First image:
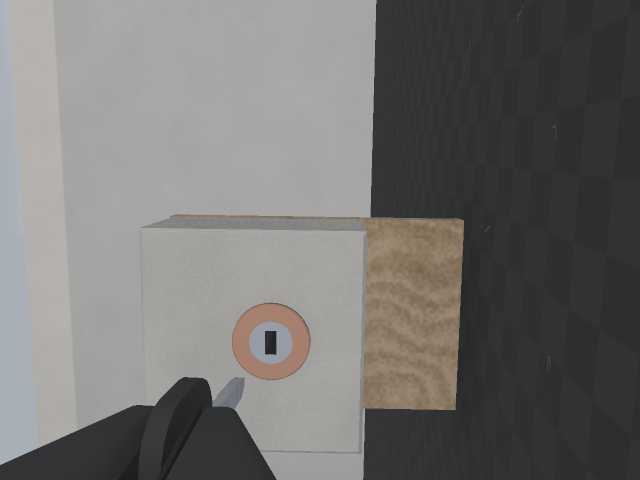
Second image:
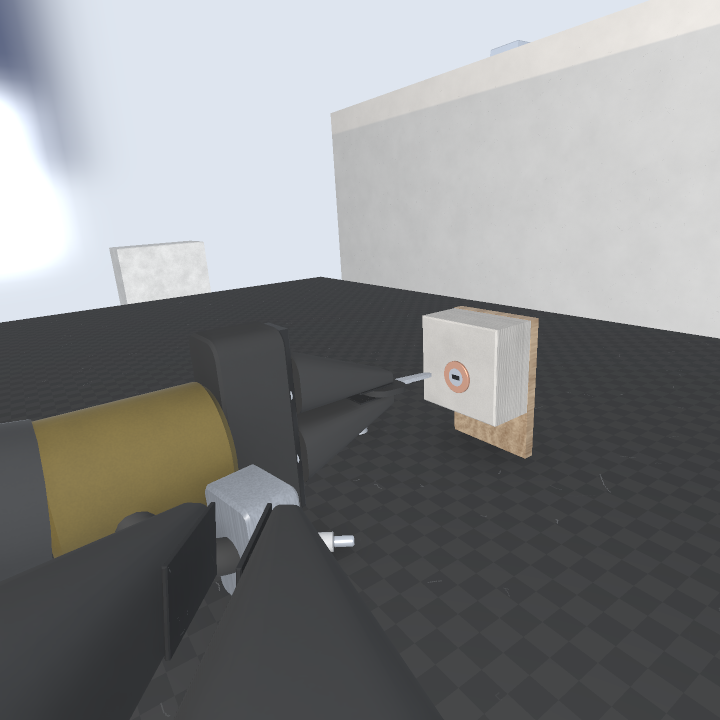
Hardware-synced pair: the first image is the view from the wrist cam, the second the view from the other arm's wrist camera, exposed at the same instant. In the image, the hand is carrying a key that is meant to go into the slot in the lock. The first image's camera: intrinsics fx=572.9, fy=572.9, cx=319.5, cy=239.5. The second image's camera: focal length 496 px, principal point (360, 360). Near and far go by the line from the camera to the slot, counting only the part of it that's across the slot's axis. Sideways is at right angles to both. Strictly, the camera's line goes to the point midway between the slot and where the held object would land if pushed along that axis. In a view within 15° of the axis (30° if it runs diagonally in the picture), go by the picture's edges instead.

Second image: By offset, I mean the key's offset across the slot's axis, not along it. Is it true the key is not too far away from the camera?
No
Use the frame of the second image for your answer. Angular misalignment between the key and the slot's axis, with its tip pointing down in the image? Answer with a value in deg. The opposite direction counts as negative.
4
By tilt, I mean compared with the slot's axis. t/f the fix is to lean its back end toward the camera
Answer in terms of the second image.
false
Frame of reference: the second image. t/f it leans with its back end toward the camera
true
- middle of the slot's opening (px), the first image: (270, 342)
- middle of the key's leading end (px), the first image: (239, 380)
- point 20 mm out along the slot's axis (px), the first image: (262, 367)
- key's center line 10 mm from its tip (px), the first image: (229, 395)
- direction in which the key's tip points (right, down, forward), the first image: [0.10, -0.10, 0.99]
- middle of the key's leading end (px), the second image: (430, 374)
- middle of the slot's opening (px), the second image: (455, 377)
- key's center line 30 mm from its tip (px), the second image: (395, 382)
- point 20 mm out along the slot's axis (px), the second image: (433, 384)
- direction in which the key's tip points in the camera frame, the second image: [0.79, -0.14, 0.60]
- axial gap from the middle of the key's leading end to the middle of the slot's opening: 19 mm
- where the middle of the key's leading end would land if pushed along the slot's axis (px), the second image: (451, 367)
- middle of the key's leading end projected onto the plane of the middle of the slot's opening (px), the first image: (250, 355)
